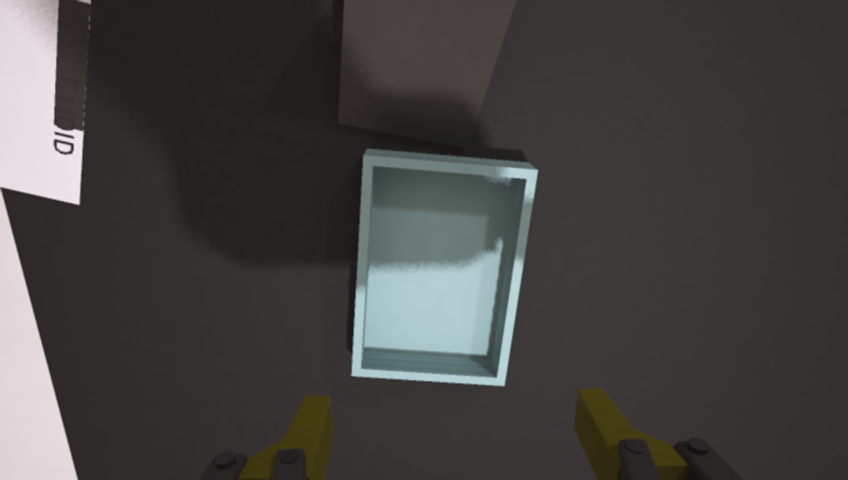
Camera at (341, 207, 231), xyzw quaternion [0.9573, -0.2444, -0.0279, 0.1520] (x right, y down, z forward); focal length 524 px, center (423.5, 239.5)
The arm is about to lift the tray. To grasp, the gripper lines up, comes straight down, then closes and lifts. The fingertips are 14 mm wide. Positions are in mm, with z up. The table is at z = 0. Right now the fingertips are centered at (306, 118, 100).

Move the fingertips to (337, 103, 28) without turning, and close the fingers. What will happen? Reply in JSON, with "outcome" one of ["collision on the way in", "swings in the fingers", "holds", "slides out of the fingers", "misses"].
{"outcome": "misses"}
